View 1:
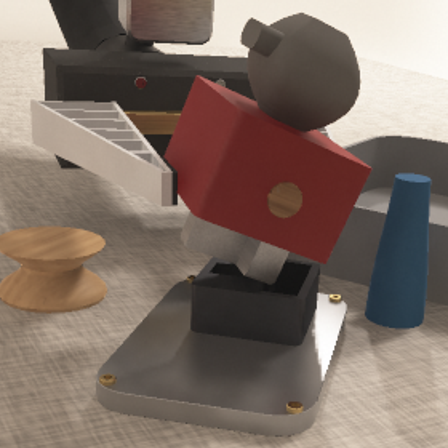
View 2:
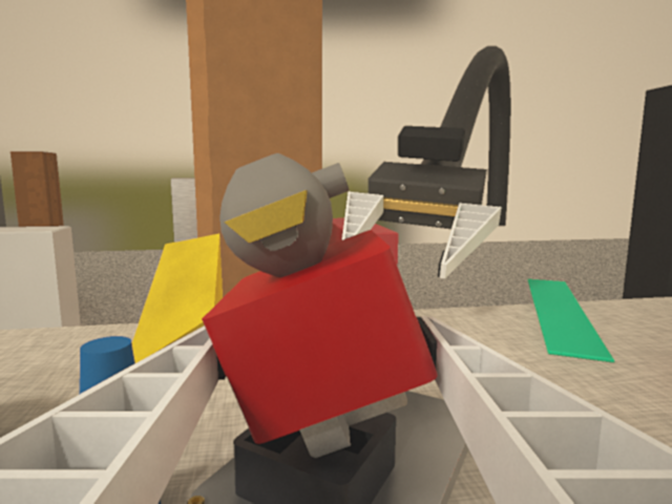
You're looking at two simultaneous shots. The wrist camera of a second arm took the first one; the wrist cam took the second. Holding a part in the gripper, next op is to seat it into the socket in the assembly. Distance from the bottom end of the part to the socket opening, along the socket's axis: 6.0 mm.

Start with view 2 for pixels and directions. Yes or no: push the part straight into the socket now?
No. Swing the part's top 21° right, pivoting on its leading end. Twist it 30° clockwise, as seen from its top. Move the part 12.8 mm left and 1.8 mm away from the camera. Then push it straight in.
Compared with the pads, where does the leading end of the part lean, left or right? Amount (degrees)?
21° right
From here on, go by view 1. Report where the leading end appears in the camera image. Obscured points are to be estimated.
(221, 256)
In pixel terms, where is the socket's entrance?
(258, 273)
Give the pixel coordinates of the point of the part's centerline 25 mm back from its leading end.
(251, 188)
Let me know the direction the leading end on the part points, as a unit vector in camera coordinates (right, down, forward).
[-0.43, 0.85, 0.32]
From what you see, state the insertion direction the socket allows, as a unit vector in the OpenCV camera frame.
[-0.08, 0.89, 0.45]
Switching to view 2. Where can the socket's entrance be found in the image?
(318, 428)
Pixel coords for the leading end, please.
(360, 414)
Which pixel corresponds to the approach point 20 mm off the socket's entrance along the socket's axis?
(318, 367)
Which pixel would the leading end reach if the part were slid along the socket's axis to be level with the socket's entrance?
(360, 432)
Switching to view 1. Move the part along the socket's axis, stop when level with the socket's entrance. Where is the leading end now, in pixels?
(221, 273)
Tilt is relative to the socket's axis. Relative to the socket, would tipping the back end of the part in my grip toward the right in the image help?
No
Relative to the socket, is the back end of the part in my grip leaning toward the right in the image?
Yes
